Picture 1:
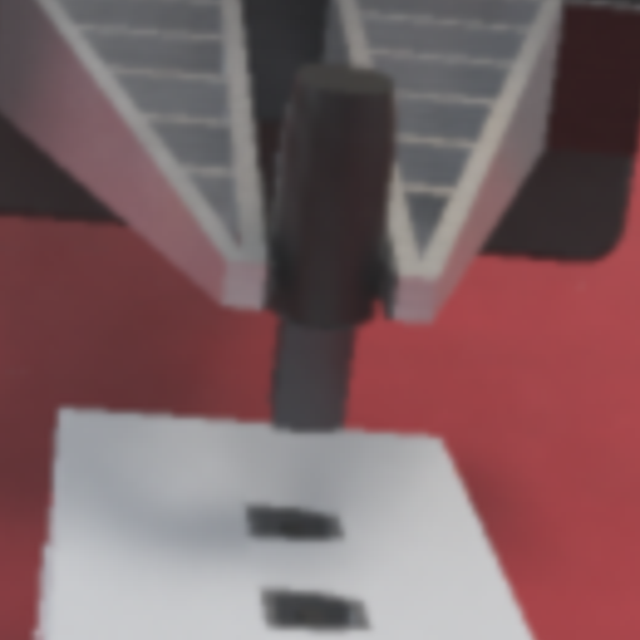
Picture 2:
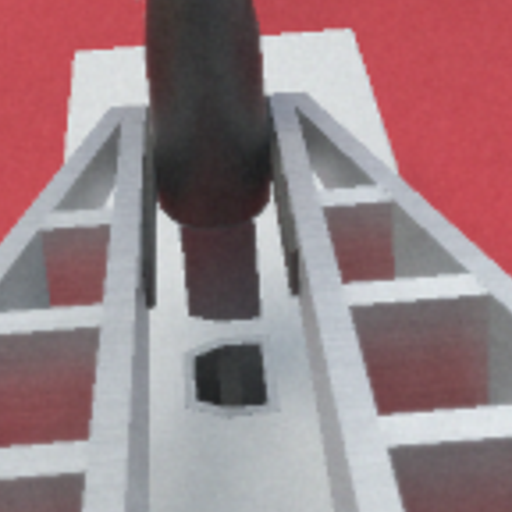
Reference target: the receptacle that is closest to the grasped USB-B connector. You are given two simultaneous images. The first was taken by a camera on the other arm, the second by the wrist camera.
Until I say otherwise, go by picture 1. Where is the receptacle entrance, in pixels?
[294, 524]
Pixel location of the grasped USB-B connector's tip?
[306, 418]
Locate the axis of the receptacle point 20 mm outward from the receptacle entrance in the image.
[314, 335]
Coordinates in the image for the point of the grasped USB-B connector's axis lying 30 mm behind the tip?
[339, 134]
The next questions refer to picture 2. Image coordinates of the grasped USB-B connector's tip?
[223, 297]
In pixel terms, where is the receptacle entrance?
[229, 375]
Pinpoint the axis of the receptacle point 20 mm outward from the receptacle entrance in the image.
[218, 231]
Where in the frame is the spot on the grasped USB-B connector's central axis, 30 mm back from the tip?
[201, 30]
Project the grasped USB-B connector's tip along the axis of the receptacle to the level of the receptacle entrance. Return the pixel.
[229, 376]
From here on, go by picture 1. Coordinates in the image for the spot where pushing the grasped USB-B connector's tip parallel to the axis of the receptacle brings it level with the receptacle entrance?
[294, 523]
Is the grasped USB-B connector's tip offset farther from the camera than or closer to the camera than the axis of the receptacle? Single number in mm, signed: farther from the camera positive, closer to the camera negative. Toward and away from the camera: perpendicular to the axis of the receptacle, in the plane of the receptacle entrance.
0
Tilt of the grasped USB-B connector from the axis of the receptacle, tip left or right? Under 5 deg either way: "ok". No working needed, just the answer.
ok
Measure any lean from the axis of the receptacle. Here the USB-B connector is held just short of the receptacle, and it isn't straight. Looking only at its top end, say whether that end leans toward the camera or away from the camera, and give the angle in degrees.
Toward the camera, 7°
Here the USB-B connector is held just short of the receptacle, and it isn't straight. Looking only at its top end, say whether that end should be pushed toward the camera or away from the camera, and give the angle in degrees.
Away from the camera, 7°
